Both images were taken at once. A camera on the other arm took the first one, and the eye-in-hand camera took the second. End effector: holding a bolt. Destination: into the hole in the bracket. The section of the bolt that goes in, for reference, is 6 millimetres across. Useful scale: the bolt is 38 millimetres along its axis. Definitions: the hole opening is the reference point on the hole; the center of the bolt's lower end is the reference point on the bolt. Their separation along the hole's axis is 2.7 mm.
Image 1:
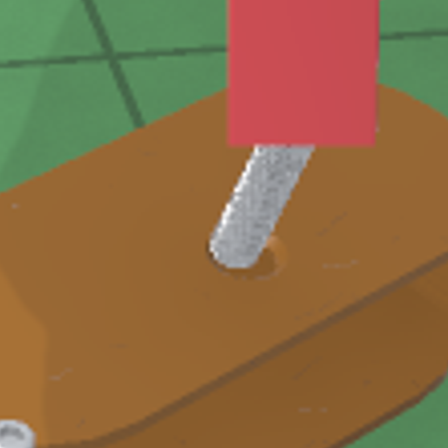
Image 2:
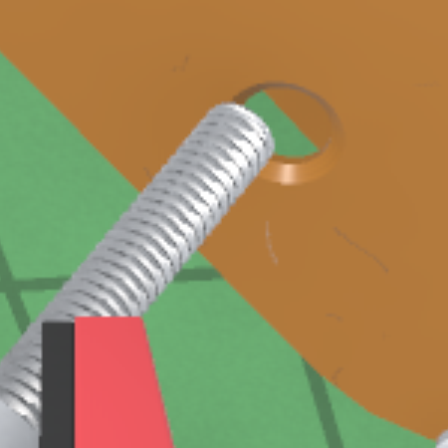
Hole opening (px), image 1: (247, 253)

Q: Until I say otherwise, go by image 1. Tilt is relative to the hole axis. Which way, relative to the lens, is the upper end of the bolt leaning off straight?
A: Toward the lens

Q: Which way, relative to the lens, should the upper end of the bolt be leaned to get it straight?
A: Away from the lens
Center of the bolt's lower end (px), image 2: (242, 131)

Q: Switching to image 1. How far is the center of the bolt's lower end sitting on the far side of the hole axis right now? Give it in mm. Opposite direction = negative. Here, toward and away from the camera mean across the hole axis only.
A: -2.8

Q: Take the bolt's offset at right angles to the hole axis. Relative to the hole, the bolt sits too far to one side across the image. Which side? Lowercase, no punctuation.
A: left

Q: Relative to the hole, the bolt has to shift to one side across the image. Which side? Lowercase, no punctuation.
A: right
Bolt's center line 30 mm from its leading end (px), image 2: (24, 396)
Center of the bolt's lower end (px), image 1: (234, 248)
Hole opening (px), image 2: (283, 133)
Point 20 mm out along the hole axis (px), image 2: (227, 299)
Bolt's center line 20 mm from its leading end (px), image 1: (279, 158)

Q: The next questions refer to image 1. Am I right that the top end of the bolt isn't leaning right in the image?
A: No
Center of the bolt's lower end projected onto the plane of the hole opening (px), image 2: (250, 110)
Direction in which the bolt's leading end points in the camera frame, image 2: [0.55, -0.68, 0.49]
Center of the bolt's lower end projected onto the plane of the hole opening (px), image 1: (231, 266)
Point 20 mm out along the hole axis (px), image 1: (268, 120)

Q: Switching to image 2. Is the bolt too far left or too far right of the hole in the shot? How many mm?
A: Left, 3.0 mm

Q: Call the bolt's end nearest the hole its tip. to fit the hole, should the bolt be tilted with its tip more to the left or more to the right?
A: left
